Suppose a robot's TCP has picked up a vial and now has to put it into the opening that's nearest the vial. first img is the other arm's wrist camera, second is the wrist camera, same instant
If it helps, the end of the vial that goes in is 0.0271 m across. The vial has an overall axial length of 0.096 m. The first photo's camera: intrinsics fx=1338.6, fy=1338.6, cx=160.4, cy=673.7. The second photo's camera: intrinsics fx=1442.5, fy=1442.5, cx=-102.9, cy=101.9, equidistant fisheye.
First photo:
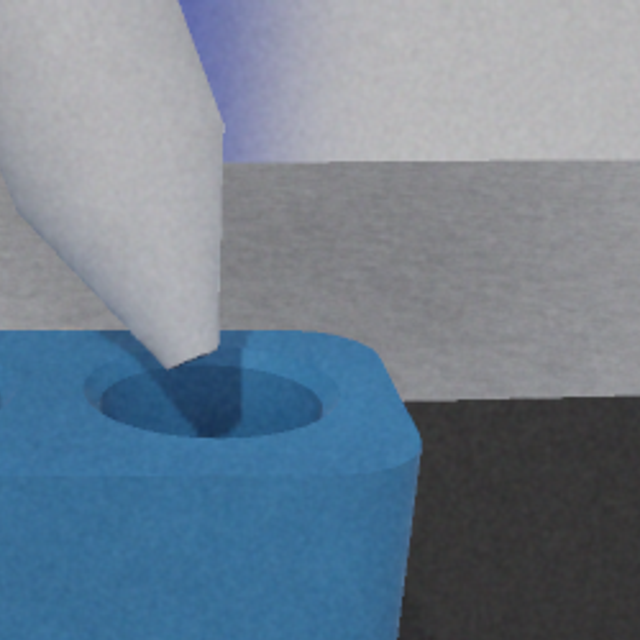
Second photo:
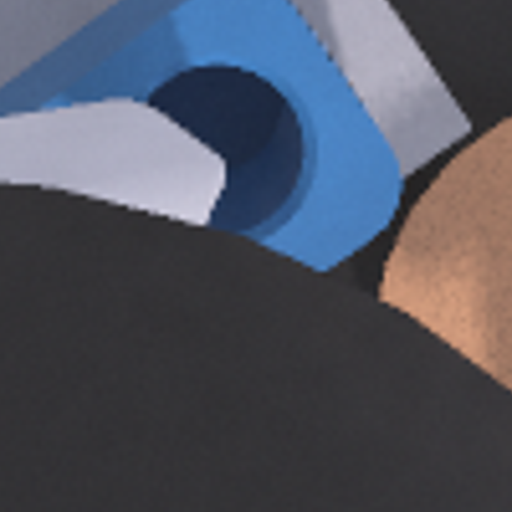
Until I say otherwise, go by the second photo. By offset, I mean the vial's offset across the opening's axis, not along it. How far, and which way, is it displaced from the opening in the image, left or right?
1.6 mm left
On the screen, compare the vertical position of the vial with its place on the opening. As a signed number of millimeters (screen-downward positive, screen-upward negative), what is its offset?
+2.0 mm
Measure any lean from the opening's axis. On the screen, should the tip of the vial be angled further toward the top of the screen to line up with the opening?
Yes
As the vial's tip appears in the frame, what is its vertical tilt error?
Tip tilted down
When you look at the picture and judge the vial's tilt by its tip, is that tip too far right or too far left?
The tip is too far right.
